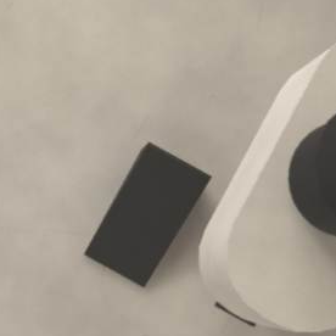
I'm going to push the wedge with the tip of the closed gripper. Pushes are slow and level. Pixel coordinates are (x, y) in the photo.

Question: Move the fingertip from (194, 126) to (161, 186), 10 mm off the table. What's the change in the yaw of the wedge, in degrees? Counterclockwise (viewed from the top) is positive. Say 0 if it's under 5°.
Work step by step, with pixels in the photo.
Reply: In the photo, it goes mostly down.
The center of mass is at (153, 202).
The push's line passes through the center of mass.
Pushing down, through the center of mass, slides it with almost no turn.
Answer: 0
